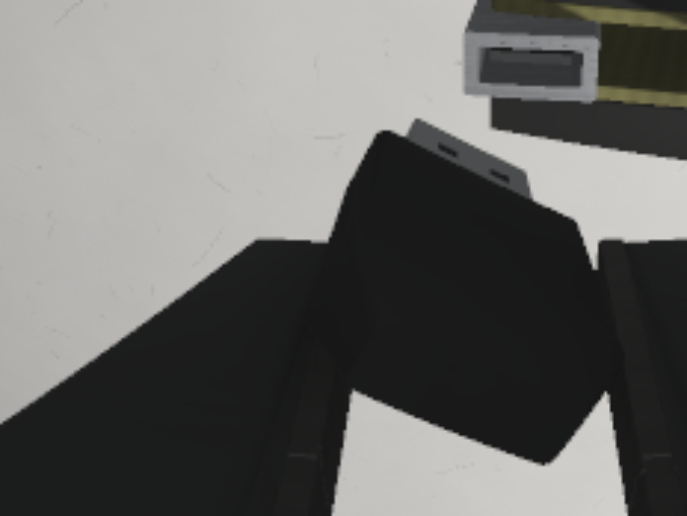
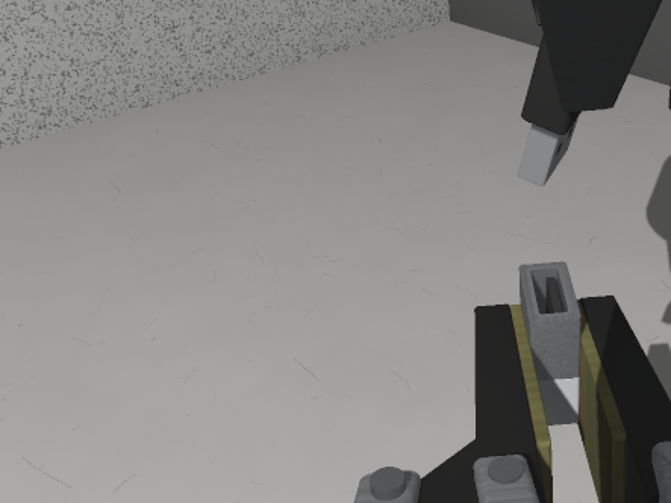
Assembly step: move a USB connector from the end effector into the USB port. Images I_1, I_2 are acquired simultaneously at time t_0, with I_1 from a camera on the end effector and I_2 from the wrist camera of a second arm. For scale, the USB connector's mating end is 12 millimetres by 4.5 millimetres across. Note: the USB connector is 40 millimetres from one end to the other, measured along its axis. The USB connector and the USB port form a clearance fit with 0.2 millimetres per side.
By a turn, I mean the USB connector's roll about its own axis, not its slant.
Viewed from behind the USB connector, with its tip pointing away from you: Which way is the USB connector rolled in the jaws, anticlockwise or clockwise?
Clockwise
